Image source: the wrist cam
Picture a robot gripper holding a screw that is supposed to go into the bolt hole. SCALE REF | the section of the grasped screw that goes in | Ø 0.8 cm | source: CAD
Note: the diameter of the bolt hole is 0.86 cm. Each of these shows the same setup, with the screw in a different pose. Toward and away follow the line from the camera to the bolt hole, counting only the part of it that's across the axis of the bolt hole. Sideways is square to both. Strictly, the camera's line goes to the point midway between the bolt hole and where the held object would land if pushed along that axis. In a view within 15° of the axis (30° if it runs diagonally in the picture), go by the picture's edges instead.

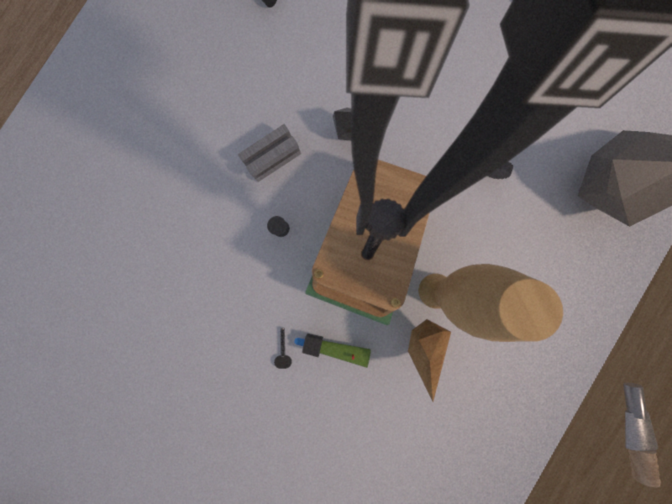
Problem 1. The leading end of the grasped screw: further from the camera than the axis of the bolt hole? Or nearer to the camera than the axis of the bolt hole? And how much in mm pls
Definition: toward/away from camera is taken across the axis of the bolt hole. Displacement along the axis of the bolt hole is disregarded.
0 mm
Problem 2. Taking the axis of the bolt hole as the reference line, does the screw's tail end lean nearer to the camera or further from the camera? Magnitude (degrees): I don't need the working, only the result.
0.0 degrees
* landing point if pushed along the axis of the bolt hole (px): x=367, y=254
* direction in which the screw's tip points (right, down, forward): [-0.05, 0.34, 0.94]
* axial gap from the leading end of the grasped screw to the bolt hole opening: 0 mm

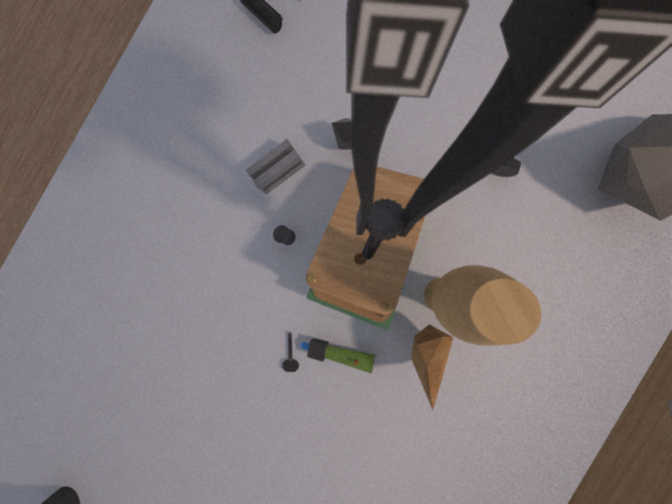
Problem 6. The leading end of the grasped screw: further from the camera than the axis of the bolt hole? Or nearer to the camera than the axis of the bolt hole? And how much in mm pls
further, 2 mm
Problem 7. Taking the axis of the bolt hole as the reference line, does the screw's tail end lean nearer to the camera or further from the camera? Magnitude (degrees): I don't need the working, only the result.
nearer, 1.0 degrees
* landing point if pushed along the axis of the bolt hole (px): x=367, y=255
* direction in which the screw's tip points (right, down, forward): [-0.05, 0.34, 0.94]
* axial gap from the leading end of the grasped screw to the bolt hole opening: 3 mm

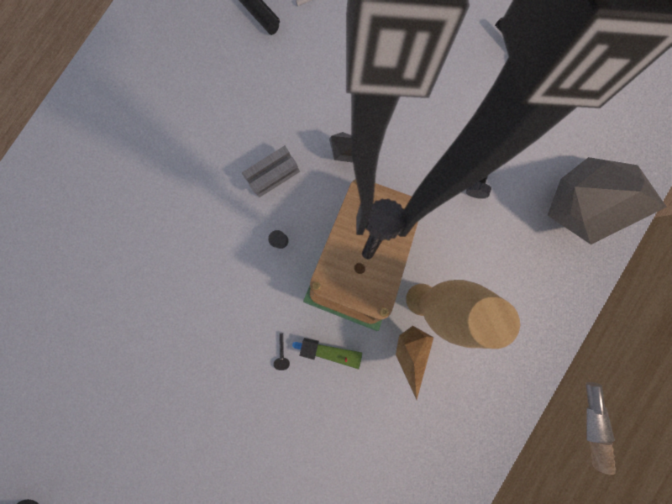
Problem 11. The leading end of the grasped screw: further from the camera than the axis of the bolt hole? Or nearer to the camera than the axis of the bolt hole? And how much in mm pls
further, 3 mm
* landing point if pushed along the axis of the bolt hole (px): x=361, y=265
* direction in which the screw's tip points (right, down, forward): [-0.05, 0.34, 0.94]
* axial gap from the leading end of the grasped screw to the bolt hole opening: 24 mm

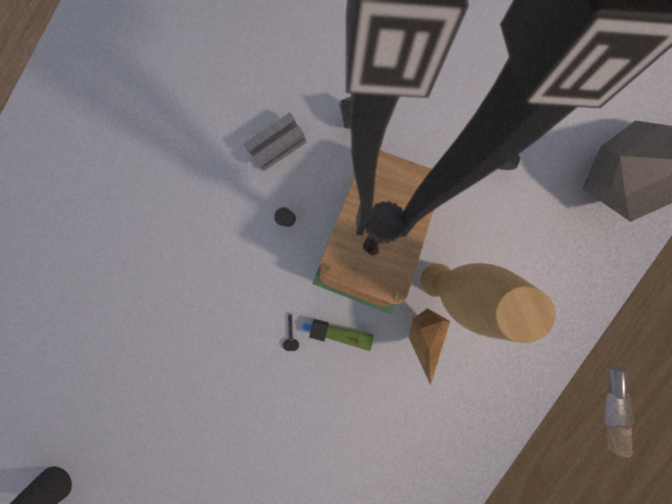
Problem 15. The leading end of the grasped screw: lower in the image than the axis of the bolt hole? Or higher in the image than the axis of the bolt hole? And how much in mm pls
0 mm
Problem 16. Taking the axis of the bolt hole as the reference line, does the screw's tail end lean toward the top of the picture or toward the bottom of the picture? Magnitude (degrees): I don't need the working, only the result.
down, 1.4 degrees
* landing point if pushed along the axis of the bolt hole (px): x=367, y=249
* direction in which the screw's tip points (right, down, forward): [-0.03, 0.22, 0.98]
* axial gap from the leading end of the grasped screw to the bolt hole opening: 5 mm

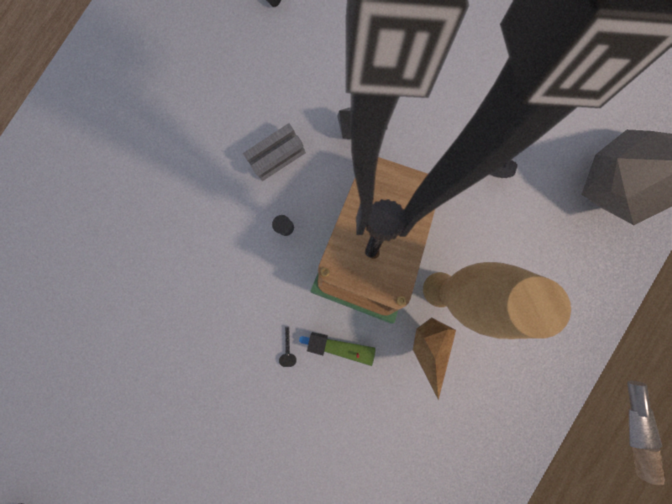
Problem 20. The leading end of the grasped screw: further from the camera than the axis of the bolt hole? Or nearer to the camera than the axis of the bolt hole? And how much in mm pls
nearer, 1 mm
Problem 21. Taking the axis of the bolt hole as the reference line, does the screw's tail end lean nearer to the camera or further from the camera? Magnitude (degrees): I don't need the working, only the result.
nearer, 2.8 degrees
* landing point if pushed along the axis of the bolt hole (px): x=370, y=252
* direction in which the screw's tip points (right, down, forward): [-0.01, 0.31, 0.95]
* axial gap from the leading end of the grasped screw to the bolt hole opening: 0 mm

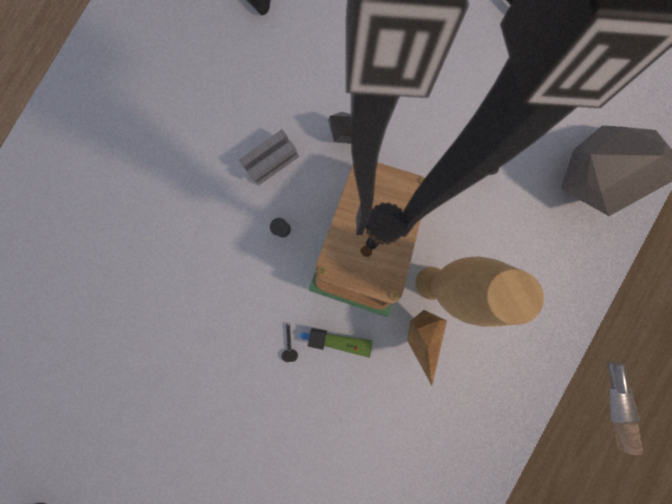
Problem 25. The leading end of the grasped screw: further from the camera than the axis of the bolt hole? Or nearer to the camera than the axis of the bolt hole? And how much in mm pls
further, 1 mm
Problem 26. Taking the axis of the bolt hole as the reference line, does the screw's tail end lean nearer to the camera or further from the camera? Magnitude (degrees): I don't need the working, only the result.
nearer, 10.2 degrees
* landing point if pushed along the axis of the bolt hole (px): x=368, y=249
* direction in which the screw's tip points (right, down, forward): [0.01, 0.16, 0.99]
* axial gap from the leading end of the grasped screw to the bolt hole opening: 12 mm

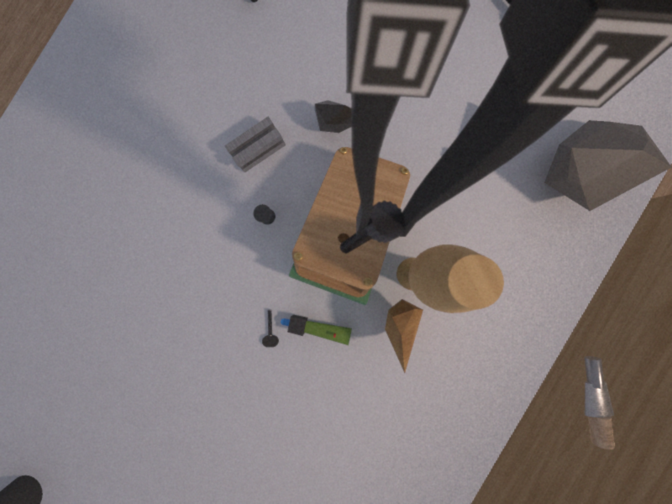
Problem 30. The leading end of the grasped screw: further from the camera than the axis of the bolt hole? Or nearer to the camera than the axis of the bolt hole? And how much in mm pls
nearer, 11 mm
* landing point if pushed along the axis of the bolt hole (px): x=343, y=253
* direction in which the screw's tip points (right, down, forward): [-0.34, 0.24, 0.91]
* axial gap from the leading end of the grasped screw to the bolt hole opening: 13 mm

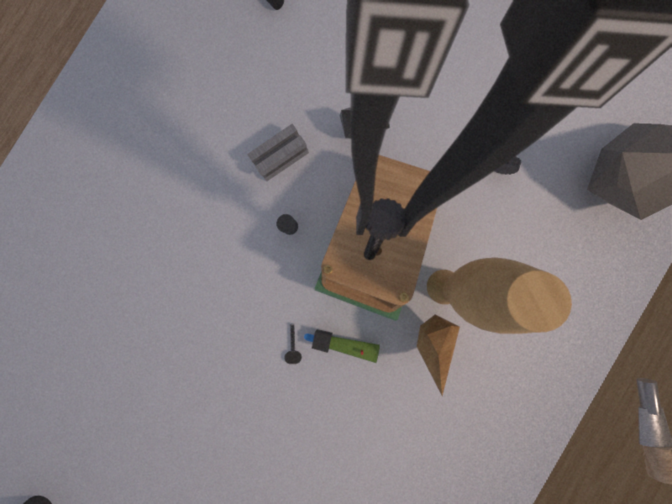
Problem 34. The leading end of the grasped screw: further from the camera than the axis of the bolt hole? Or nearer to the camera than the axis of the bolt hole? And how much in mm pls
nearer, 6 mm
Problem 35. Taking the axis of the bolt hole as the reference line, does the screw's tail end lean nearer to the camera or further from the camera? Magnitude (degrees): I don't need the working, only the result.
further, 0.8 degrees
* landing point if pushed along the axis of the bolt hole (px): x=369, y=255
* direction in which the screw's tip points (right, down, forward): [-0.03, 0.35, 0.94]
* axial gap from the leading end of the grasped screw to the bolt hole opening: 2 mm
